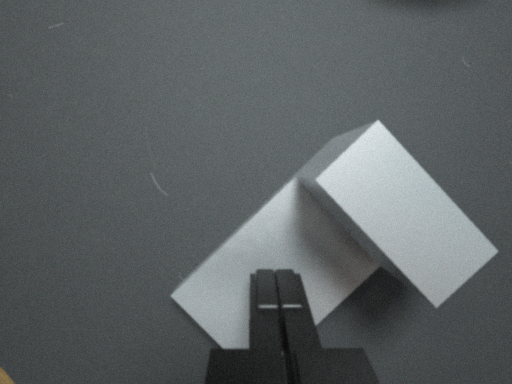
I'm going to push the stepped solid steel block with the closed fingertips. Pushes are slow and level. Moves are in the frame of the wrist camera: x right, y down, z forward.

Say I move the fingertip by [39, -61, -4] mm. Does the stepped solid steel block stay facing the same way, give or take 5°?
No.
